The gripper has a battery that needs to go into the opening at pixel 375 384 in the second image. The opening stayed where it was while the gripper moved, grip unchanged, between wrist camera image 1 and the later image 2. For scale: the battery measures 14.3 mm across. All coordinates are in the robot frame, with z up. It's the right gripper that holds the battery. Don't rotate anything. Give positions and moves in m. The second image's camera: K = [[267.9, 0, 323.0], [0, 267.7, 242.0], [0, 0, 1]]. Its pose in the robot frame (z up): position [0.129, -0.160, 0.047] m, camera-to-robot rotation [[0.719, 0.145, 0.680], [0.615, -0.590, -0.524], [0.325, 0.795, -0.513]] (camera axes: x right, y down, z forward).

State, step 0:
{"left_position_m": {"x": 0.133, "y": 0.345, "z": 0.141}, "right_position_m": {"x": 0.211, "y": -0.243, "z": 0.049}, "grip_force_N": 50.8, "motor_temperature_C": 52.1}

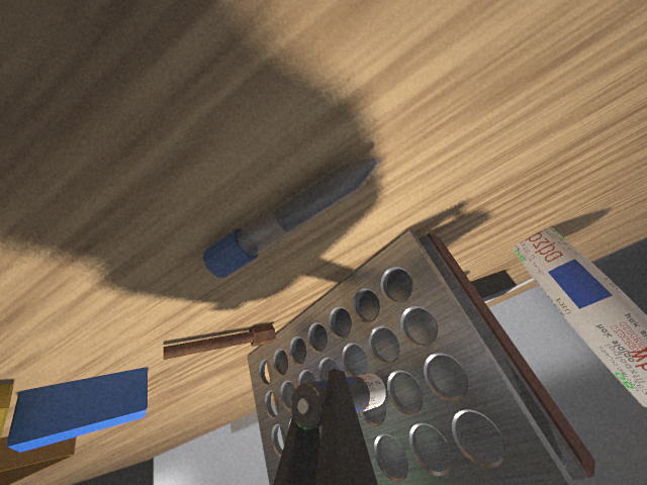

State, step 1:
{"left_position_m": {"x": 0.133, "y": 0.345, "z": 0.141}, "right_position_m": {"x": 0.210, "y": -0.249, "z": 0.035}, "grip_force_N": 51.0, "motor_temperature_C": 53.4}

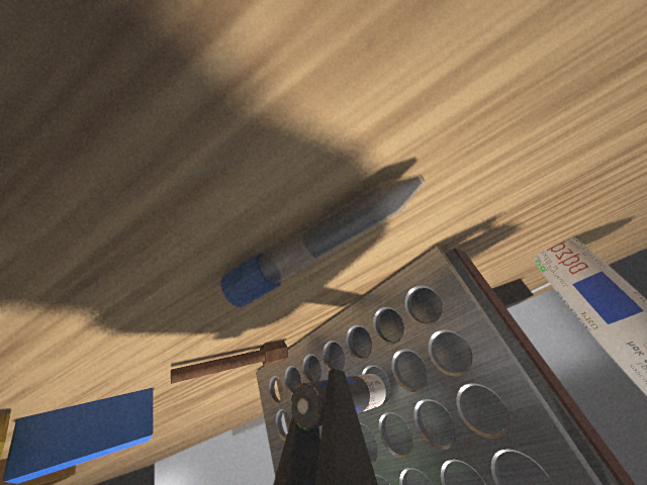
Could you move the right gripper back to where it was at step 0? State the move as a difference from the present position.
{"x": 0.001, "y": 0.006, "z": 0.014}

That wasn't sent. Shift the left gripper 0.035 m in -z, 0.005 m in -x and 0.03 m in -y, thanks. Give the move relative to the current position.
{"x": -0.005, "y": -0.030, "z": -0.035}
